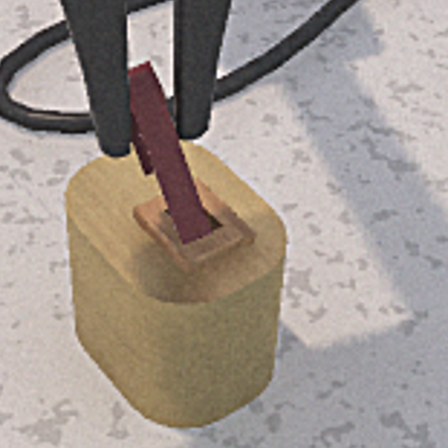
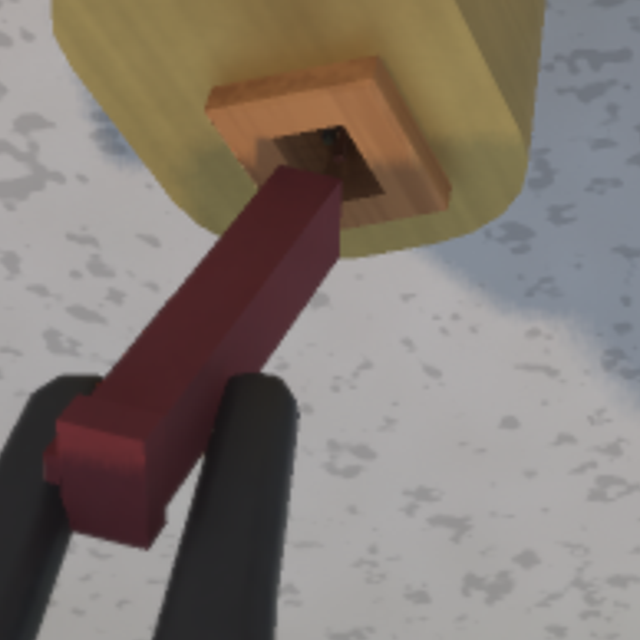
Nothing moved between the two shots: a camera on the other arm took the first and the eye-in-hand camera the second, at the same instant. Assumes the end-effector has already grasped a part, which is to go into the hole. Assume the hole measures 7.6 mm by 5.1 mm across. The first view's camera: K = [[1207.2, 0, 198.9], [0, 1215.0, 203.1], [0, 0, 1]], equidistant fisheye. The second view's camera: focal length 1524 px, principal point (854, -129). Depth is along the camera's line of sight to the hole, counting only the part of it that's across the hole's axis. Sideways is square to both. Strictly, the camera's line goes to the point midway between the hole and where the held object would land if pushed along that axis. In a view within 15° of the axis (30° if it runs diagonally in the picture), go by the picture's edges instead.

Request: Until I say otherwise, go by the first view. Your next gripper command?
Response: Tilt the part's rear end 18° right and 8° towards the camera, pivoting on its leading end. Roll it 20° counterclockwise, as seen from its rear end. Shift the part 3.3 mm away from the camera. Then slide it straight in.
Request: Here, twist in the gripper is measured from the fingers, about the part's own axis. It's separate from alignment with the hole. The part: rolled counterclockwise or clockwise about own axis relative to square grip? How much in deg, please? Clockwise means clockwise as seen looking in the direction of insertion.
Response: Clockwise, 6°
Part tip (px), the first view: (192, 227)
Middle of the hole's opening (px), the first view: (193, 217)
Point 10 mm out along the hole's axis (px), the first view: (195, 166)
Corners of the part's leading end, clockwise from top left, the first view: (172, 220), (201, 209), (212, 234), (183, 246)
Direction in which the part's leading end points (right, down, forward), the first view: [0.28, 0.78, 0.56]
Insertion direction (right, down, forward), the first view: [-0.02, 0.73, 0.69]
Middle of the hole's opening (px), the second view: (329, 166)
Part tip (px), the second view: (311, 209)
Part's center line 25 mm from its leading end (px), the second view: (105, 484)
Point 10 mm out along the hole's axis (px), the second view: (300, 287)
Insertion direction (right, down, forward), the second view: [-0.08, -0.63, 0.77]
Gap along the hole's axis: 1.3 mm
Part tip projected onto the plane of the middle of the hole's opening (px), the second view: (315, 194)
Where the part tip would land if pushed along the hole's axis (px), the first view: (192, 234)
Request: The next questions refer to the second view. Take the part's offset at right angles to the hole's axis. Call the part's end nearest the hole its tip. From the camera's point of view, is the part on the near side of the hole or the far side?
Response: The far side.
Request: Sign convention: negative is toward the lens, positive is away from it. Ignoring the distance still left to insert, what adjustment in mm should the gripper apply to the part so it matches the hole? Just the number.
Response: -3.3
